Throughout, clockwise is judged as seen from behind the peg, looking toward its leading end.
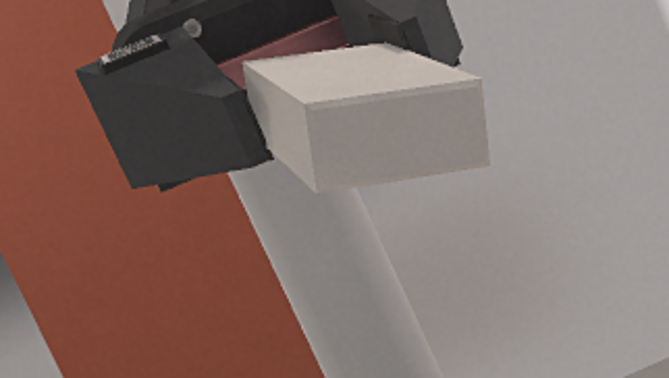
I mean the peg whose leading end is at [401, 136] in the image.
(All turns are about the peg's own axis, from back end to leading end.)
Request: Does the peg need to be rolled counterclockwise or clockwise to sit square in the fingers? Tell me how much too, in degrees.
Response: 15 deg clockwise

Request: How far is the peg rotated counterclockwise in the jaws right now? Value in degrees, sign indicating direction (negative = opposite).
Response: 15
